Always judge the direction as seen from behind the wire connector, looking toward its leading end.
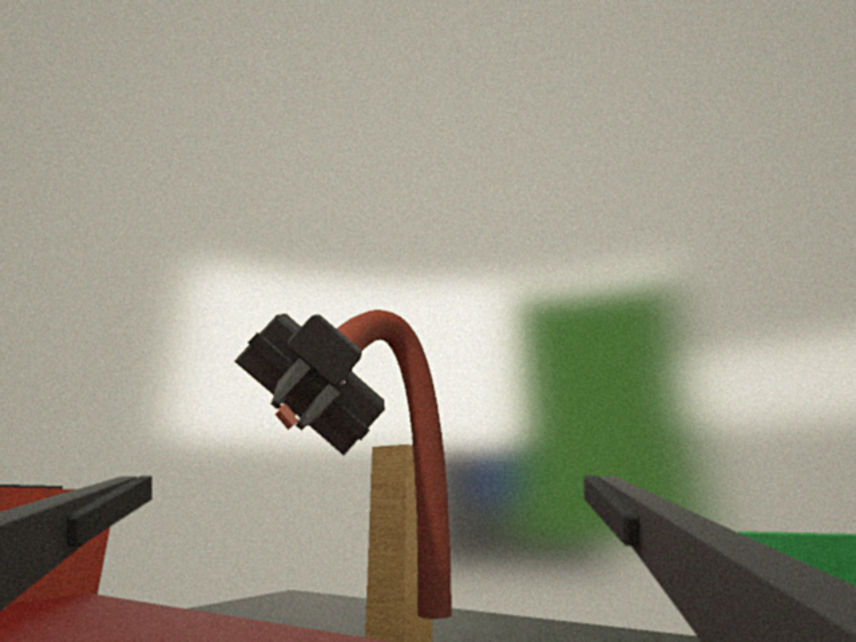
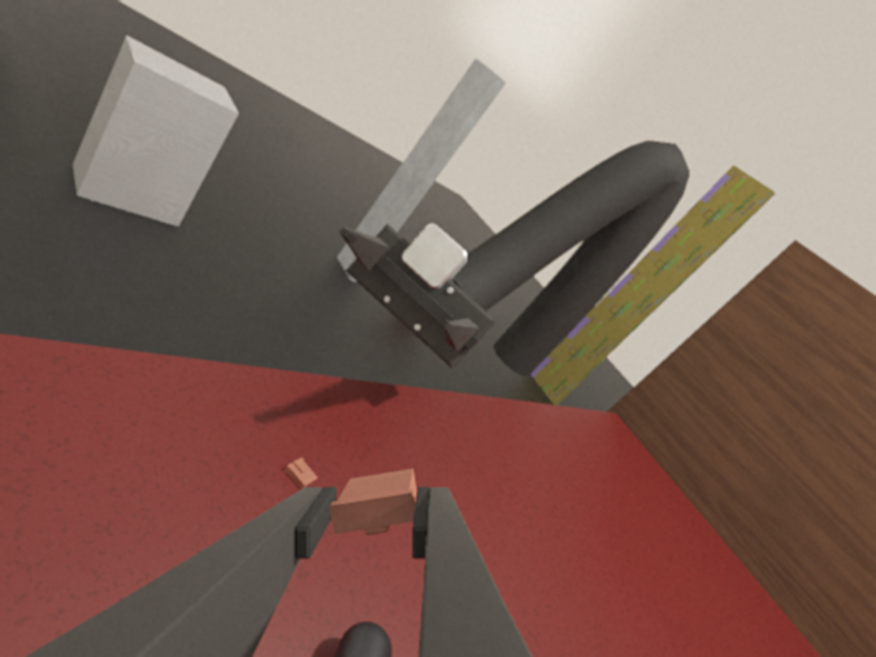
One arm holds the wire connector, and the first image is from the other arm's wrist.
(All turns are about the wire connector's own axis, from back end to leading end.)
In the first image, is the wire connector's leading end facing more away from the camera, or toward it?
Toward
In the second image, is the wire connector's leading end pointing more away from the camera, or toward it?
Away
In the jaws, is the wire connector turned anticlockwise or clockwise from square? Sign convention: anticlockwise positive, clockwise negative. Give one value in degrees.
9
